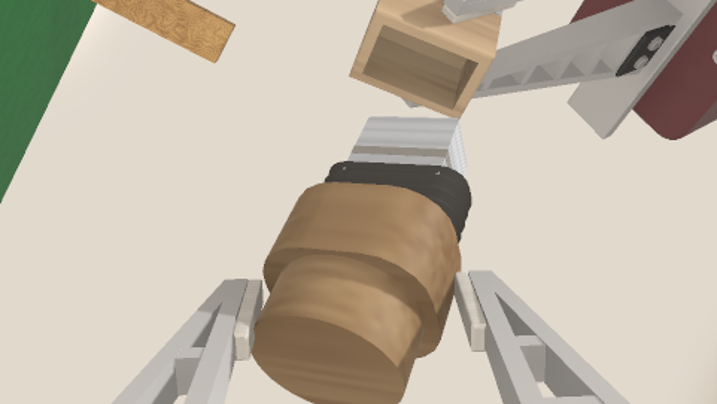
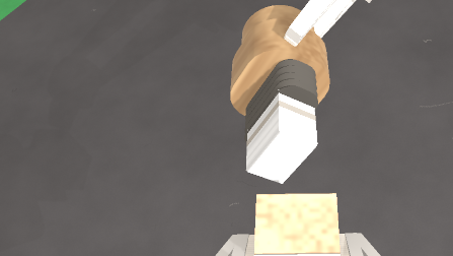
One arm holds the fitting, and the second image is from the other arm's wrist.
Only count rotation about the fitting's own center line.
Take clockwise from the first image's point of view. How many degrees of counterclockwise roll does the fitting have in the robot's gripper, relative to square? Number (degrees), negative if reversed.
+13
